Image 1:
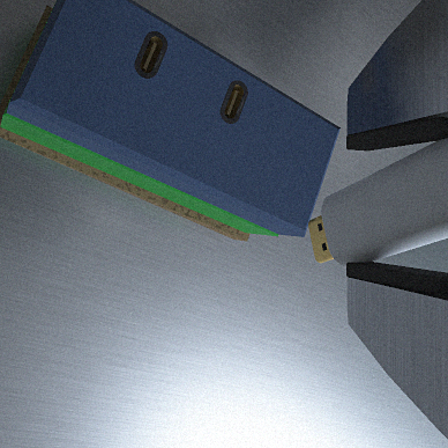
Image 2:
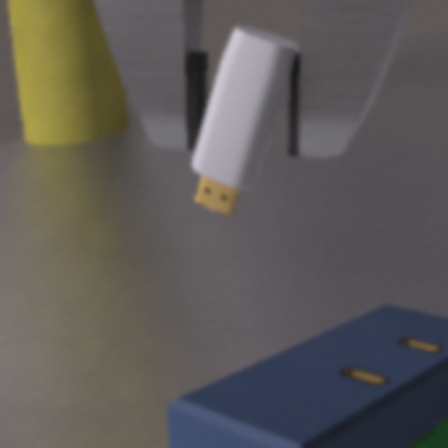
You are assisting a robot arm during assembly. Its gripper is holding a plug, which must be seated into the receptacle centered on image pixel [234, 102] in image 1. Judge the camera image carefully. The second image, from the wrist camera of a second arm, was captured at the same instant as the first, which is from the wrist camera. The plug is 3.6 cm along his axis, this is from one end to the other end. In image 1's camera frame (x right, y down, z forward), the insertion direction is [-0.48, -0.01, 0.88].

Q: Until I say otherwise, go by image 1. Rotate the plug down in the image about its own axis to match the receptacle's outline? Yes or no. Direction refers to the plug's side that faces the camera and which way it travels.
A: No
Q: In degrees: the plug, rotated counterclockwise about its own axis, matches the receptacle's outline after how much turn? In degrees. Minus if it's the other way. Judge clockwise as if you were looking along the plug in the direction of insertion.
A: -22.0
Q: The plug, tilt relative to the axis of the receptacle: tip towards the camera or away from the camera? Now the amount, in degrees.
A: Towards, 8.4°
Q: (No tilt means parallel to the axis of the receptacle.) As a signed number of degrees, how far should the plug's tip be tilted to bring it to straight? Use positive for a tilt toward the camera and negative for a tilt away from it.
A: -8.4°
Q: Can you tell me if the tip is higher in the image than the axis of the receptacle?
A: No
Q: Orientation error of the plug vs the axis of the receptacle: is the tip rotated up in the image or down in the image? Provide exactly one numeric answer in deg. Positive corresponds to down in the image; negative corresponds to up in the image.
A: +17.6
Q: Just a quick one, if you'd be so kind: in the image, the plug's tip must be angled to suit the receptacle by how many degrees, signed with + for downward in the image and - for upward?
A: -17.6°
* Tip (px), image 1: (315, 241)
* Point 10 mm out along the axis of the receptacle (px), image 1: (254, 93)
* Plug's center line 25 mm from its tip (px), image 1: (425, 197)
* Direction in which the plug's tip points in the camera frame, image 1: [-0.53, 0.31, 0.79]
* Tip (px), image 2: (213, 207)
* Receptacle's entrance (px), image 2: (364, 376)
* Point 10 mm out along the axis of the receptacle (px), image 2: (366, 330)
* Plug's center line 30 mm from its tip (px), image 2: (256, 66)
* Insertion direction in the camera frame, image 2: [-0.02, 0.95, 0.30]
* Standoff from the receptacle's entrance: 33 mm
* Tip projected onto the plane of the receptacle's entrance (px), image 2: (216, 359)
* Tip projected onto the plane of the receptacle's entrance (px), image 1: (235, 232)
